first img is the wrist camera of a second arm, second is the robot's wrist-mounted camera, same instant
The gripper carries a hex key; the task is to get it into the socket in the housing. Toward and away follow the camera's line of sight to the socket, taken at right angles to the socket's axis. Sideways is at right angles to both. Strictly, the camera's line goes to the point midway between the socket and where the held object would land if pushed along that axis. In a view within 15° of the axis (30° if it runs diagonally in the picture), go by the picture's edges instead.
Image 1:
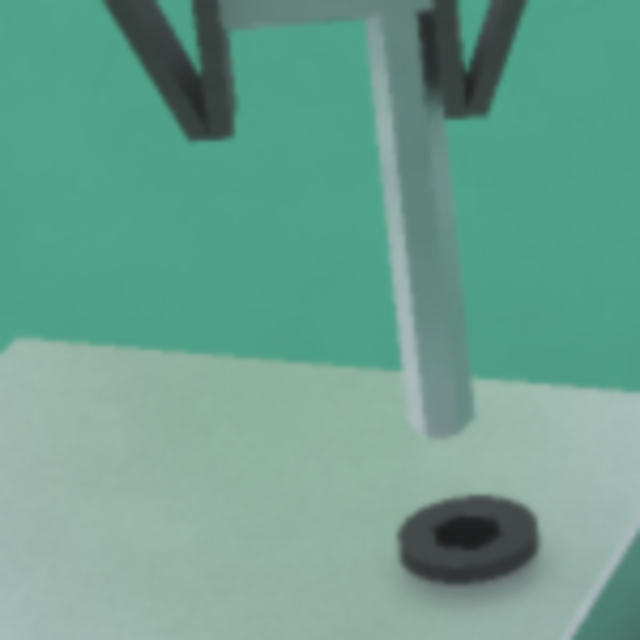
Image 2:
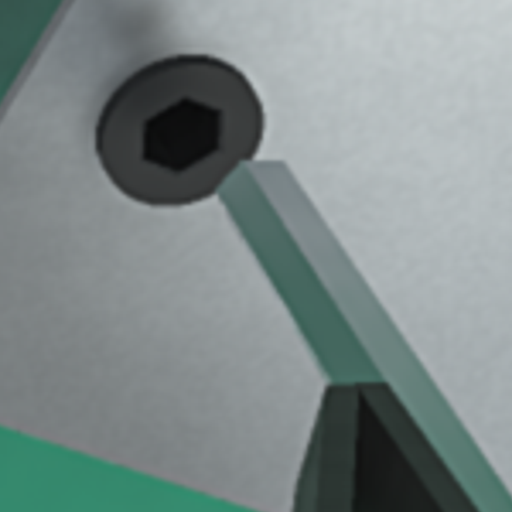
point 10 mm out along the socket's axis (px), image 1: (456, 417)
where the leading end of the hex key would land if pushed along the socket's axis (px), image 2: (204, 110)
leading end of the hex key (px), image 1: (442, 425)
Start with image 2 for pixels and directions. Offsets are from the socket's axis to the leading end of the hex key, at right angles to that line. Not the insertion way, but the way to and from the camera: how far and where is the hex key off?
1.0 mm too close to the camera
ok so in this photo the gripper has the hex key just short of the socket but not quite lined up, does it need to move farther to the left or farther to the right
farther to the left
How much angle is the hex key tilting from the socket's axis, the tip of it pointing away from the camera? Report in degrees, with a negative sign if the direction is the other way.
0
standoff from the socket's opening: 10.6 mm
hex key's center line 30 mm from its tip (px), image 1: (404, 63)
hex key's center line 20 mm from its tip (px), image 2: (368, 367)
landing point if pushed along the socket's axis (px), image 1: (454, 545)
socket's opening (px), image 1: (467, 530)
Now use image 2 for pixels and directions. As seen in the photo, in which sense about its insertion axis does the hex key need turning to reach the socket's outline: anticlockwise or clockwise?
clockwise
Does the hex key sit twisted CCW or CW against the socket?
It sits twisted 21° CCW.
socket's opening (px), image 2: (182, 137)
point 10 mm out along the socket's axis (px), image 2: (227, 211)
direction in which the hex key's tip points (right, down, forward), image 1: [0.05, 0.91, 0.41]
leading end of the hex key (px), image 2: (253, 187)
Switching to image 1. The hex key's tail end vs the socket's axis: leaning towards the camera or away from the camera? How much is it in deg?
0°
